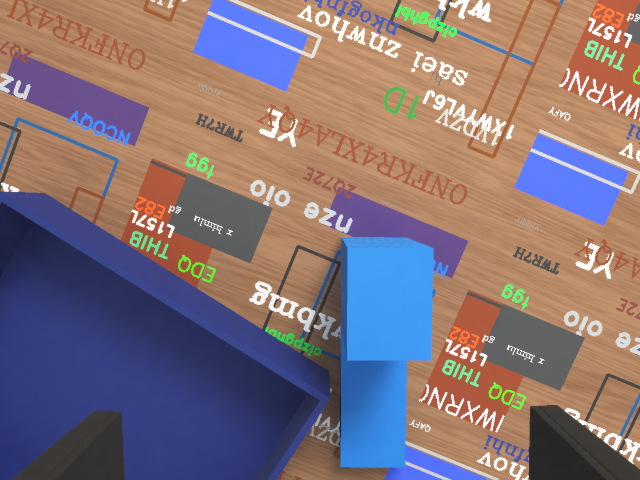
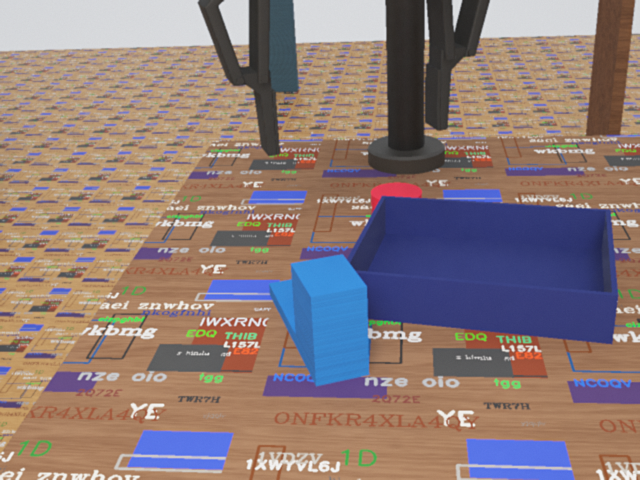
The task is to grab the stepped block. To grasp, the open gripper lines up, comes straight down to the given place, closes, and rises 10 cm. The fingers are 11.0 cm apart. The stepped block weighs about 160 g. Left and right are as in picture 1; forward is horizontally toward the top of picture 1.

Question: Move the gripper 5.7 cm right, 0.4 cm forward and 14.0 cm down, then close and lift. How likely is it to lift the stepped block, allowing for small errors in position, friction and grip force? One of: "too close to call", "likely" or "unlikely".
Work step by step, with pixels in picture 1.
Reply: Open fingertips: (327, 313) and (521, 310)
Their height above the table: 1.8 cm
Way in: clear.
The fingers overlap it by 5.2 cm from their tips.
Width at the pads: 3.8 cm
Once gripped, the pads press on it head-on.
Weight: about 160 g
Center of mass: (378, 314), 0.5 cm horizontally from the middle of where it's gripped
The pads can hold that.
Answer: likely
